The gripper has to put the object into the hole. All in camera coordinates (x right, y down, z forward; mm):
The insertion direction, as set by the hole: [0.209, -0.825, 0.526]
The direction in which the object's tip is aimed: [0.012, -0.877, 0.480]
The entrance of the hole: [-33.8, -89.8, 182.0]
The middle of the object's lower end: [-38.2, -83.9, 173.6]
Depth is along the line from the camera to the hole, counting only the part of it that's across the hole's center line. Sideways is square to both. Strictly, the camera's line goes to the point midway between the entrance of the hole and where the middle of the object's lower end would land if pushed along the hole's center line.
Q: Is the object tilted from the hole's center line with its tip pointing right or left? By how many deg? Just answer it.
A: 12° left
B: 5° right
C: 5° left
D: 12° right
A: A

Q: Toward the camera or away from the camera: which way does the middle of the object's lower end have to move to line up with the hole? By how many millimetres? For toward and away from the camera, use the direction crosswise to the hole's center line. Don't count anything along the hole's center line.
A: 1.9 mm away

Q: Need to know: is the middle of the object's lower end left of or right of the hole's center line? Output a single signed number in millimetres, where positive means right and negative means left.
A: -4.2
